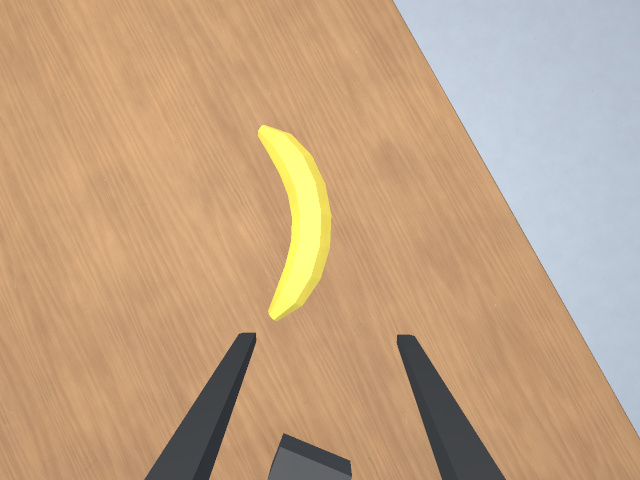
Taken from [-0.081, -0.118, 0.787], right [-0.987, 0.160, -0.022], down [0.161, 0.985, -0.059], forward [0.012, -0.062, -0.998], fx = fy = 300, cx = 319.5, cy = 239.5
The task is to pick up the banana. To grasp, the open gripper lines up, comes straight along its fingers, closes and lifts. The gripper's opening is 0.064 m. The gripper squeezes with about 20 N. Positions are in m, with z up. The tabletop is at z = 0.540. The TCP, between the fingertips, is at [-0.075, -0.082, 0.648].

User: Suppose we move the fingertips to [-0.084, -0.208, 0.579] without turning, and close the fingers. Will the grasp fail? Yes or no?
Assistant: Yes

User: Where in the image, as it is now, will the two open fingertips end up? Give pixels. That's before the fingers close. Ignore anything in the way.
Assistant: [266, 132] and [356, 132]

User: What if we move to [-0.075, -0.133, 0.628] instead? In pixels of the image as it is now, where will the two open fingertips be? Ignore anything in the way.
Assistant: [251, 231] and [371, 231]

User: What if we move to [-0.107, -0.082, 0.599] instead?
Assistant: [325, 307] and [429, 308]

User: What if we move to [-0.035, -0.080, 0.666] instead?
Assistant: [148, 369] and [308, 372]

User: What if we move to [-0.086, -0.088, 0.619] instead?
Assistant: [287, 309] and [403, 311]

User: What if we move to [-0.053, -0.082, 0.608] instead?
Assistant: [236, 324] and [344, 325]

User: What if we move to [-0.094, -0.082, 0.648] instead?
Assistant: [297, 330] and [439, 331]

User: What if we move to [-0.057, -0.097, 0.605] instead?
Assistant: [240, 297] and [346, 298]

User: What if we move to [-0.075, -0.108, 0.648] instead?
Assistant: [247, 279] and [386, 281]
